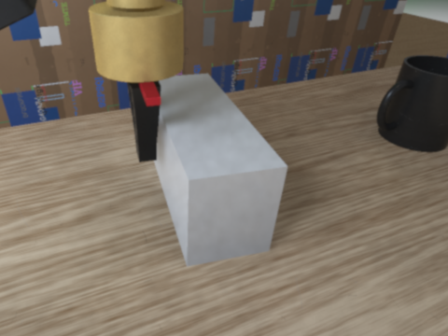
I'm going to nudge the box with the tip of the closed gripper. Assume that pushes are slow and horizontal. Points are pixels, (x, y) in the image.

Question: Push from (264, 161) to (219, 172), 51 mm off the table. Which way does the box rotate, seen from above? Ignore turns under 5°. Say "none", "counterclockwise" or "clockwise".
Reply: clockwise

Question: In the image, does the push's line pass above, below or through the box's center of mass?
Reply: Below it

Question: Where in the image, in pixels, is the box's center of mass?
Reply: (199, 153)

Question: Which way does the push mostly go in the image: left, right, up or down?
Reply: left
